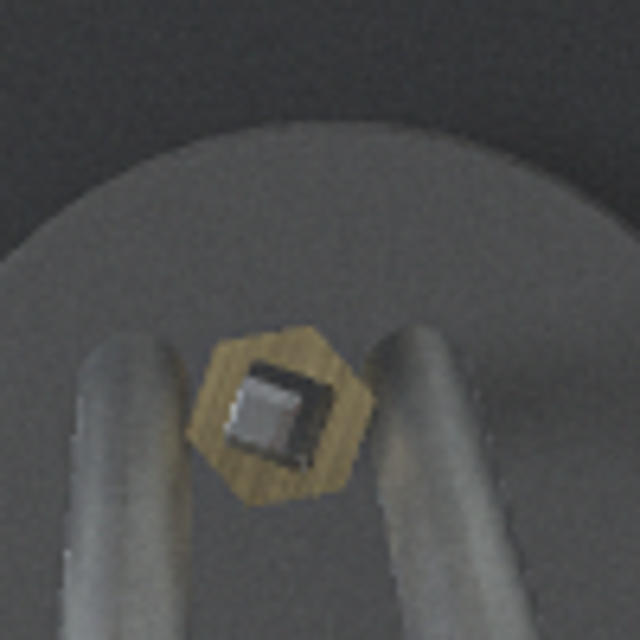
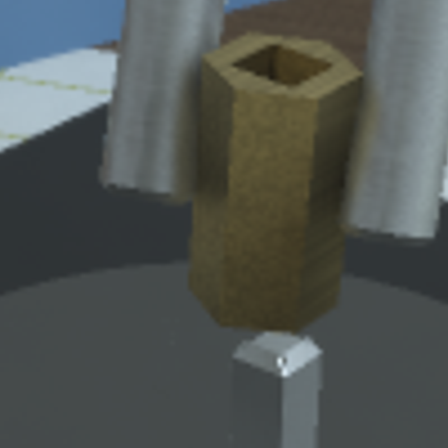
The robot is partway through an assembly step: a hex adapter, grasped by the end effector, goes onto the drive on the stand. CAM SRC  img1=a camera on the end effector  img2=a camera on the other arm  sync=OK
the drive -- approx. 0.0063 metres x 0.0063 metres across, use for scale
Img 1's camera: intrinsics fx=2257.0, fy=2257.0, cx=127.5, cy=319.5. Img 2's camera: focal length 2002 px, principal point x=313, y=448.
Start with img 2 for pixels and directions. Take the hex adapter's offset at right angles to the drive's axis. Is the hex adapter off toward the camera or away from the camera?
toward the camera

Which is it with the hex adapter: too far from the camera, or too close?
Too close to the camera, 1 mm.

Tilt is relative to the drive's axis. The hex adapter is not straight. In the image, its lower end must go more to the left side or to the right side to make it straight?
right

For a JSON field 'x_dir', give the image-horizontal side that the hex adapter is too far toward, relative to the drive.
left

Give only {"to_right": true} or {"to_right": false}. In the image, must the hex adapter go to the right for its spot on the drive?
{"to_right": true}
